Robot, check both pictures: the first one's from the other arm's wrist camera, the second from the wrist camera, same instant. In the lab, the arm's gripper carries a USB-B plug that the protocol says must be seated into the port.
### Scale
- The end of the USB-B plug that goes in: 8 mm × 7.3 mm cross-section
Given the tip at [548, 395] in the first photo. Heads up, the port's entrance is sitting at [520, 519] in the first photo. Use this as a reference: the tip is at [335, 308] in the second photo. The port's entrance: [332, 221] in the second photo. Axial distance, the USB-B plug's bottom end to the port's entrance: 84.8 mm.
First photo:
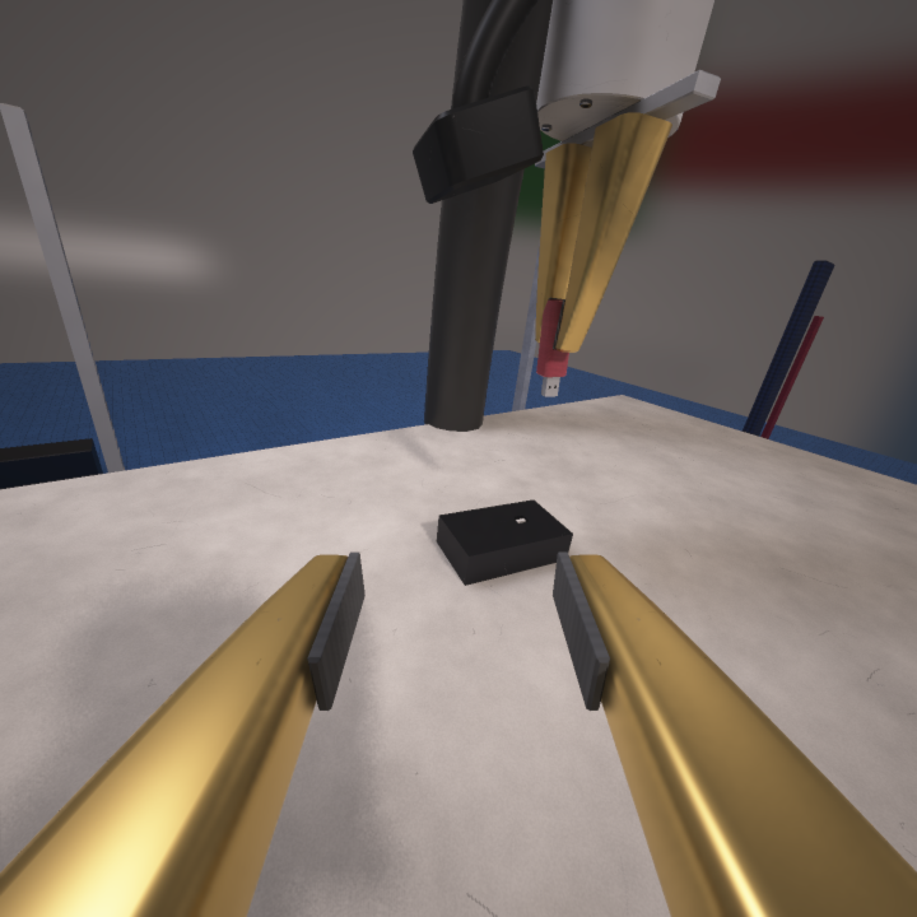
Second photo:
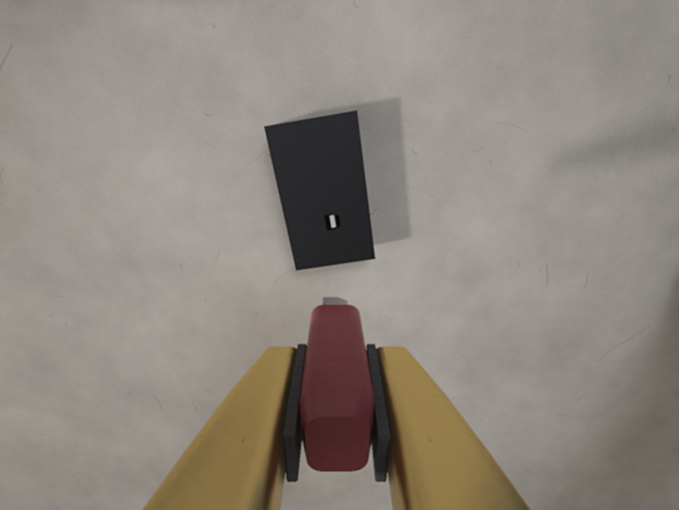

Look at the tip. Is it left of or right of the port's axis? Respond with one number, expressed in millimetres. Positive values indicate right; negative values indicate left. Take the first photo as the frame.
1.9

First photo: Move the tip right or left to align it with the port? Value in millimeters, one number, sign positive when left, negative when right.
1.9

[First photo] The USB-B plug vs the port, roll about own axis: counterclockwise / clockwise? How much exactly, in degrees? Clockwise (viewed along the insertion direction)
Clockwise, 9.0°

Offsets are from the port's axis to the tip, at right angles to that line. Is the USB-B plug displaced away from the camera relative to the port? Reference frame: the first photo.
Yes

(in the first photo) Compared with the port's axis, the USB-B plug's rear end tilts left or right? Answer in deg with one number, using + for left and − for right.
3.8

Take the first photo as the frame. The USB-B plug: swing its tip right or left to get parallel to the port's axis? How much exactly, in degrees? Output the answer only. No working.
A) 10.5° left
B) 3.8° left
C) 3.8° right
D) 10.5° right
B
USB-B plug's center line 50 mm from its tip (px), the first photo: [560, 303]
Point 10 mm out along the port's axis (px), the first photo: [523, 506]
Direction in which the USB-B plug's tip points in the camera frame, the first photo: [-0.03, 0.90, 0.43]
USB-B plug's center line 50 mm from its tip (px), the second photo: [337, 439]
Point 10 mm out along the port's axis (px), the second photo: [332, 227]
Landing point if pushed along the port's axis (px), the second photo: [335, 227]
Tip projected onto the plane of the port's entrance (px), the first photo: [523, 517]
